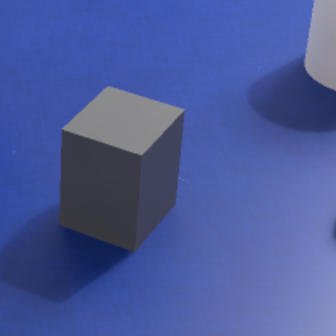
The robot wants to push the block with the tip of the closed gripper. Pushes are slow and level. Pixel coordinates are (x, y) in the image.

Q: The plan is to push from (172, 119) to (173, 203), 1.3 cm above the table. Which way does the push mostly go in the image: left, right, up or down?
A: down

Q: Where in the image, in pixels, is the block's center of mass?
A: (121, 168)

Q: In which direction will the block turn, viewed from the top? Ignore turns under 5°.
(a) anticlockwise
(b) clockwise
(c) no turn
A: b
